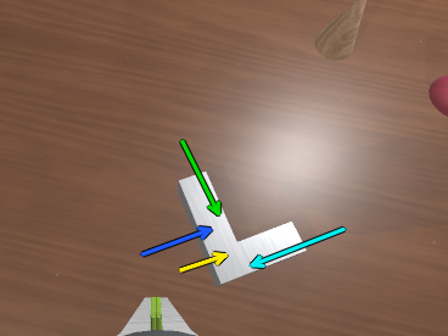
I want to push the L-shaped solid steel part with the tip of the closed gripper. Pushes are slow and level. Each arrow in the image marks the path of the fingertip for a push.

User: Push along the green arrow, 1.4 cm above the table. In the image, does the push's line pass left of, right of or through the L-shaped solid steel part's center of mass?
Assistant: Through it

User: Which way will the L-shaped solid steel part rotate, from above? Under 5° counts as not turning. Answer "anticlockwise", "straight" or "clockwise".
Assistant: straight
